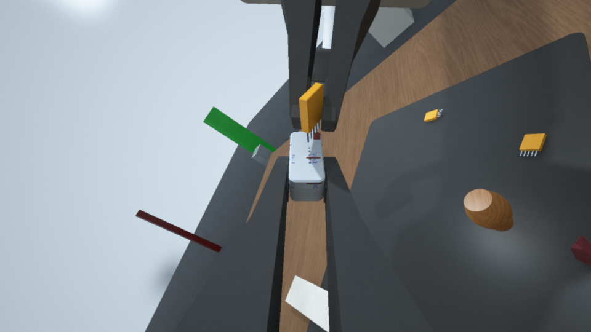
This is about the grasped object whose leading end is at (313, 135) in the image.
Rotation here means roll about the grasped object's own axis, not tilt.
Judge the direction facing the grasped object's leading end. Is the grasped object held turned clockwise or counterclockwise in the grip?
Counterclockwise
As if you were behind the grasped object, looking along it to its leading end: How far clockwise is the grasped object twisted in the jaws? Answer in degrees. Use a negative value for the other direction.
22.5
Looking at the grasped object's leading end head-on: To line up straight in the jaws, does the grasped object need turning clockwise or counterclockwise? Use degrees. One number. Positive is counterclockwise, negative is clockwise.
-22.5
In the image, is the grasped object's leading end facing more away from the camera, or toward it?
Away
